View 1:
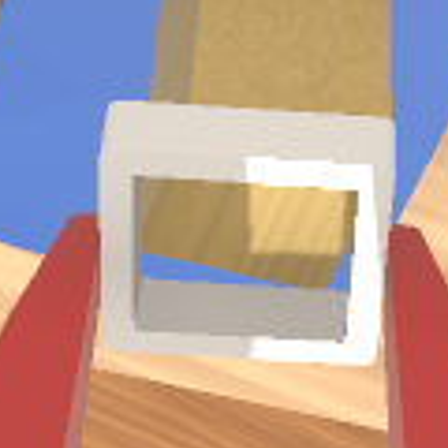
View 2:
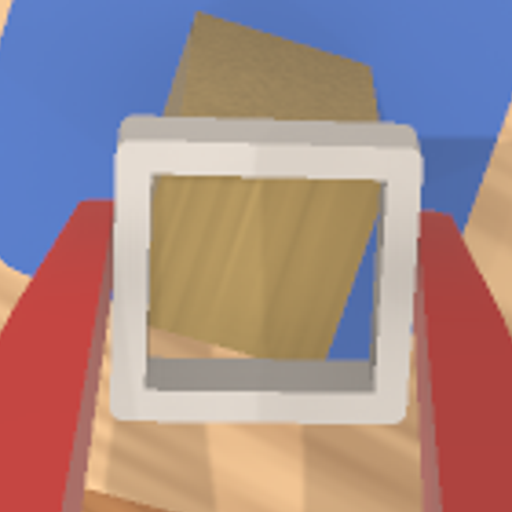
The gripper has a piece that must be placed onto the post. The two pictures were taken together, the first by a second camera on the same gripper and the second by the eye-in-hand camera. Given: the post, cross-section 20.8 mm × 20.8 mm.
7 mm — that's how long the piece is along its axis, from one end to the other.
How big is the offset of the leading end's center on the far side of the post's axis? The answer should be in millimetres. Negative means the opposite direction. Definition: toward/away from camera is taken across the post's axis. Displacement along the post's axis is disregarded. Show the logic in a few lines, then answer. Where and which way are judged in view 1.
View 1: leading end at (248, 210), post at (260, 206)
View 2: leading end at (263, 256), post at (251, 249)
Let g be the gap along the axis, d the offset away from view 1's camera, and s the offset to the right in view 1
s ≈ -1.2 mm
In view 1 it looks 0.5 mm out along the axis: 0.72 g + 0.69 d = 0.5
In view 2 it looks 0.6 mm out along the axis: 0.34 g - 0.94 d - 0.01 s = 0.6
Solving: g = 1.0 mm, d = -0.3 mm
Answer: -0.3
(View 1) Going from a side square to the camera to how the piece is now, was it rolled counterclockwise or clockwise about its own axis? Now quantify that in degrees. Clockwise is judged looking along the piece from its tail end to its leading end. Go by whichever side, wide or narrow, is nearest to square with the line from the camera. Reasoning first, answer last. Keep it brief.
Across its leading end, its midline runs from (109, 202) to (385, 219)
Square to the camera, that would run from (109, 198) to (385, 222)
So it's rolled about 2° counterclockwise
Answer: counterclockwise, 2 deg
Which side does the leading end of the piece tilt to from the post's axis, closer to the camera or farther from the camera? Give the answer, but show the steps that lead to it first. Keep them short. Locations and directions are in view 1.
Leading end at (248, 210)
10 mm back along its center line: (241, 282)
If it were straight, that would be at (243, 285)
The difference has a component of 2.6 px closer to the camera
At about 6.91 px/mm, that's 2.6 / 6.91 = 0.4 mm
Its tail end leans asin(0.4 / 10) = 2° that way, so its leading end points farther from the camera
Answer: farther
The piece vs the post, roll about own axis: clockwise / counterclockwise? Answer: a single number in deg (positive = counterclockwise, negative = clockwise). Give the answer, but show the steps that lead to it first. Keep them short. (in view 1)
Across its leading end, its midline runs from (109, 202) to (385, 219)
Matched to the post, that would run from (113, 174) to (378, 245)
So it's rolled about 16° counterclockwise
Answer: 16
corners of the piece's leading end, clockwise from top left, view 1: (107, 97), (396, 116), (375, 313), (110, 298)
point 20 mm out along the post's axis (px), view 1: (252, 359)
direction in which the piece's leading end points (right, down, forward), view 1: [-0.01, -0.64, 0.77]
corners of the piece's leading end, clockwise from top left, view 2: (119, 113), (417, 123), (399, 391), (113, 386)
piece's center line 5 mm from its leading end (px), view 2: (264, 276)
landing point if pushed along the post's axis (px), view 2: (263, 252)
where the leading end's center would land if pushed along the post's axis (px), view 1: (248, 203)
